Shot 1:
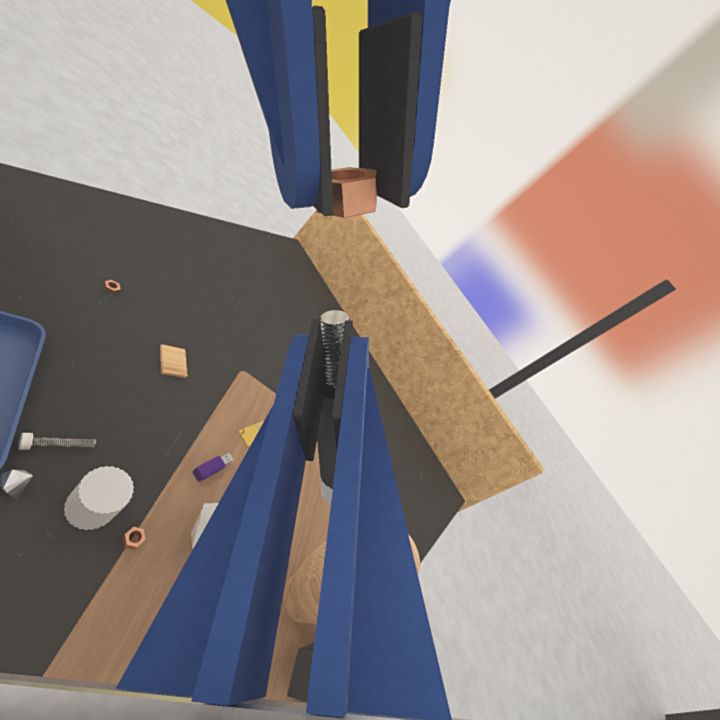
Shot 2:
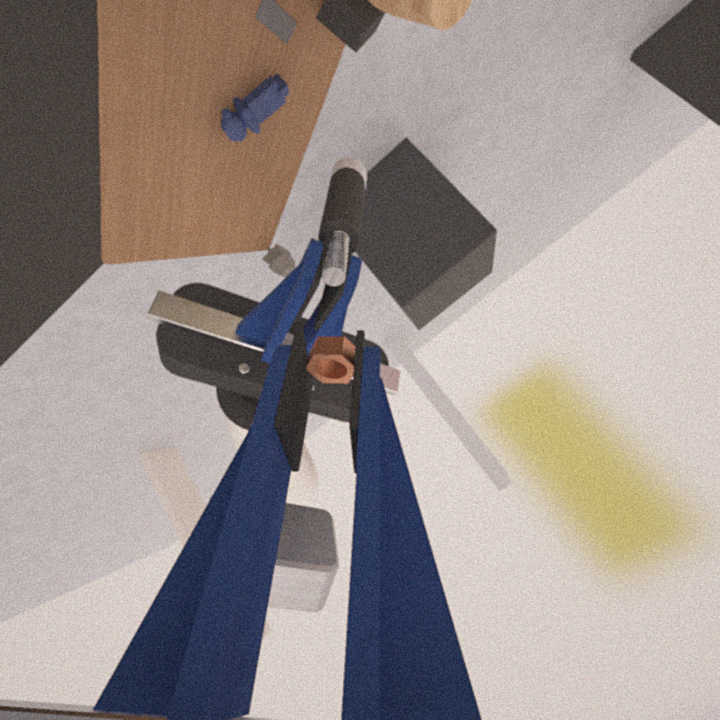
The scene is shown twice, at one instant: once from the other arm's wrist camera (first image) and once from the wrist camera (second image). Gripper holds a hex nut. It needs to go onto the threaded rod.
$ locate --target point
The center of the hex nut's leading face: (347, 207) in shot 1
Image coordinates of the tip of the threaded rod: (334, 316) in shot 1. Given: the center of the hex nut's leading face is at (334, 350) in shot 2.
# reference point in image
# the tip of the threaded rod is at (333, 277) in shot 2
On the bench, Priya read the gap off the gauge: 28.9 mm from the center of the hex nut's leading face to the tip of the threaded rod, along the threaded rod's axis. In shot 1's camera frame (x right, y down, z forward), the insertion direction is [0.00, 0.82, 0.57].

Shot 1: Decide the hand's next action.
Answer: Tilt the hex nut's back end 2° right and 3° away from the camera, pivoting on its leading end. Shift the hex nut 4.0 mm left and 2.7 mm away from the camera. Then guide it straight on.
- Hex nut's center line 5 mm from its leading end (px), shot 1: (346, 183)
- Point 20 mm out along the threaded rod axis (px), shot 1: (331, 243)
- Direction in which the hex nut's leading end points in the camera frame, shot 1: [0.04, 0.79, 0.62]
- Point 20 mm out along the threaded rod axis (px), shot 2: (326, 319)
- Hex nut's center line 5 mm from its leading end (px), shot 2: (332, 364)
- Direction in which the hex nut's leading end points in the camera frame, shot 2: [0.11, -0.78, 0.62]
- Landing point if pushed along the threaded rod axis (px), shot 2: (342, 286)
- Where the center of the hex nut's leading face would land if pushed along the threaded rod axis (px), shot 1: (349, 321)

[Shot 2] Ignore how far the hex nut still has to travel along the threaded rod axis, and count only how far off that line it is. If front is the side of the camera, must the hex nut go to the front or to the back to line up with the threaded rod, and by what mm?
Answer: To the front, 3.3 mm.

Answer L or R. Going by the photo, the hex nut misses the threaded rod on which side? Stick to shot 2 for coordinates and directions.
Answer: R
